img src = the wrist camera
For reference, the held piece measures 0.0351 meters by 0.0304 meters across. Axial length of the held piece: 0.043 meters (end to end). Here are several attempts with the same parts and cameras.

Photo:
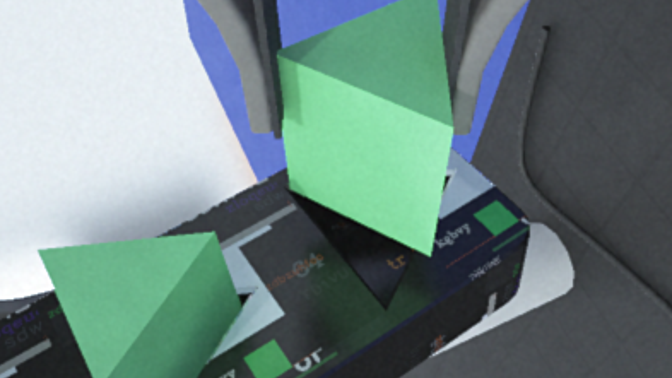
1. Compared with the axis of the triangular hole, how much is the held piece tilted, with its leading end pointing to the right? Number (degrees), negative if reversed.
-3
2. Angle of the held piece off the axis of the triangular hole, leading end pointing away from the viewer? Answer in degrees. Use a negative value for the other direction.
6
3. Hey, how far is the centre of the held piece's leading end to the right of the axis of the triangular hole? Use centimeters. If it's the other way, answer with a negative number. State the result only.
0.2
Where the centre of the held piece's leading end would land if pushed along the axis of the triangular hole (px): [381, 217]

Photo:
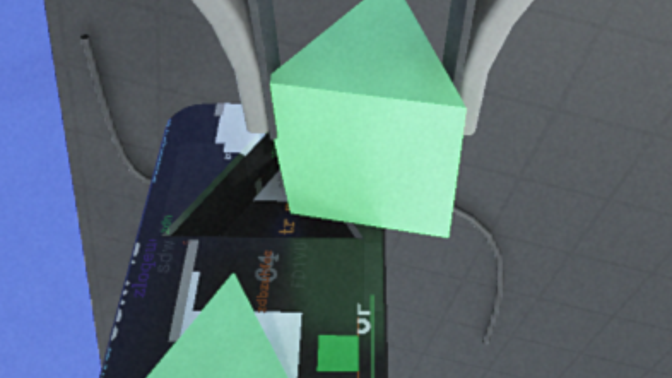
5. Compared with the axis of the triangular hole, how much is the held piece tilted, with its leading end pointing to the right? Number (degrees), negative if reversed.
3
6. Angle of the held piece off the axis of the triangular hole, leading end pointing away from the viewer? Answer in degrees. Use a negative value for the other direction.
5
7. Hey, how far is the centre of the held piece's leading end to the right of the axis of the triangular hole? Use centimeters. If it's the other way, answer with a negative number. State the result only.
2.5
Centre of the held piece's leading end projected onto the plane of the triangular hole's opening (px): [376, 191]

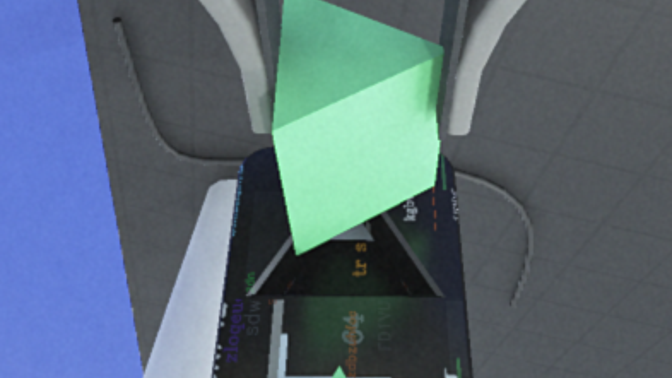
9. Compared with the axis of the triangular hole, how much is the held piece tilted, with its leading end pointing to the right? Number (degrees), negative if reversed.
1
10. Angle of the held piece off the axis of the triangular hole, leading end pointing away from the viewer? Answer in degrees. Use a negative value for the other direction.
0
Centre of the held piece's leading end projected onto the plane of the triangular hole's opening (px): [345, 211]

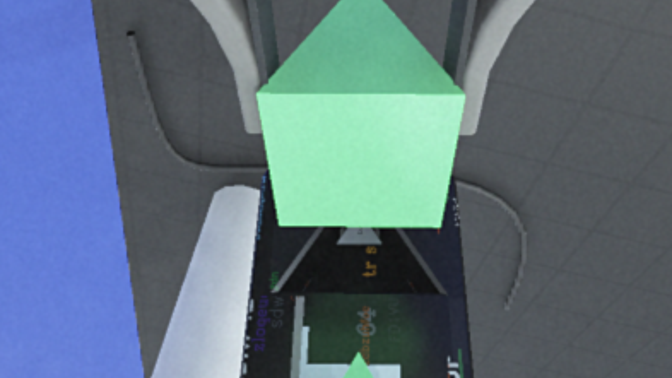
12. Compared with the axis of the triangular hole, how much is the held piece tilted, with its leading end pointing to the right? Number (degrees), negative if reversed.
0
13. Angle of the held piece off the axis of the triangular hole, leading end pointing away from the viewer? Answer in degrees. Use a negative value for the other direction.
0
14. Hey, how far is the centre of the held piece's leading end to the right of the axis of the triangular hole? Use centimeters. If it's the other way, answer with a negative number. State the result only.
0.0
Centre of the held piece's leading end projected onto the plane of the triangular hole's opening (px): [359, 248]
